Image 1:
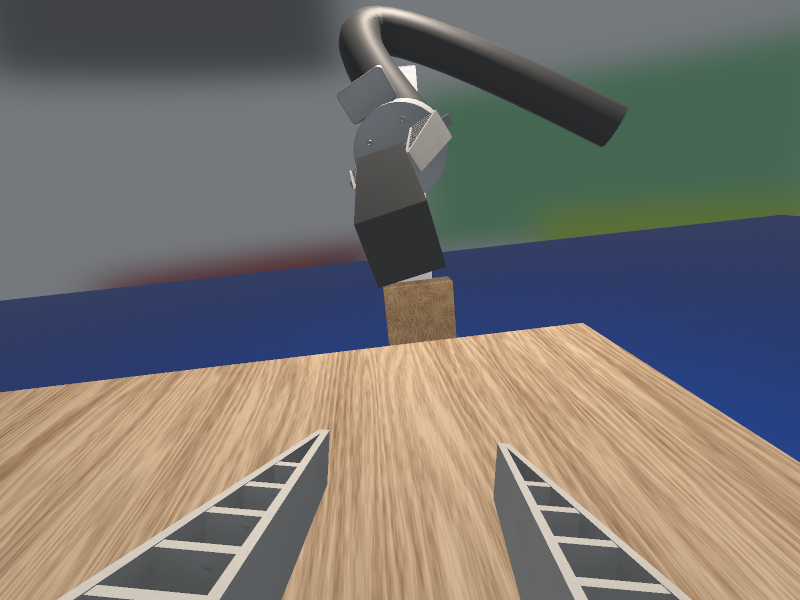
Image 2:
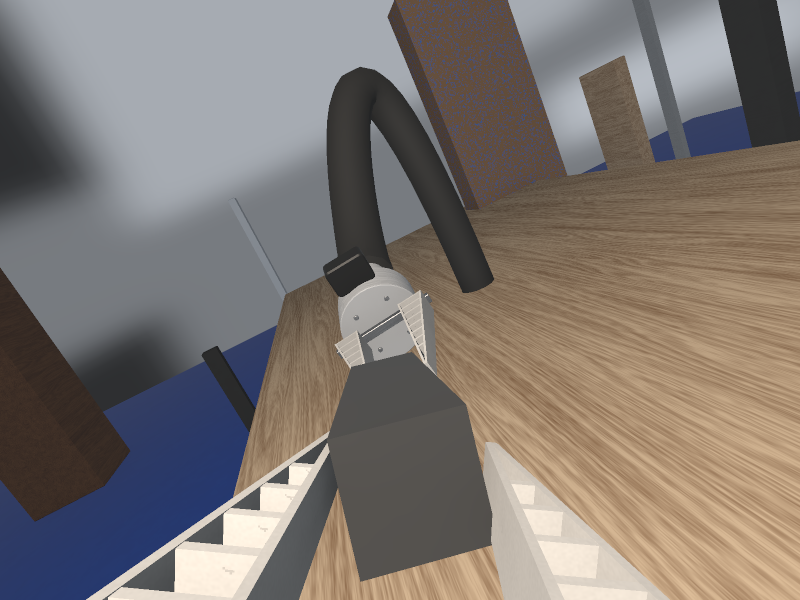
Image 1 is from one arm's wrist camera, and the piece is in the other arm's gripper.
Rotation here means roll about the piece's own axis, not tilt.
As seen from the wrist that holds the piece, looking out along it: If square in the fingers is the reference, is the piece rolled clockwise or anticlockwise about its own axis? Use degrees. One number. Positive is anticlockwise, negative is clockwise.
17
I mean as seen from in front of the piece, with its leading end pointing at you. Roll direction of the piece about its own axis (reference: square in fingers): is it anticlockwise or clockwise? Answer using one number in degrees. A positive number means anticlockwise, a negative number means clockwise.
-17
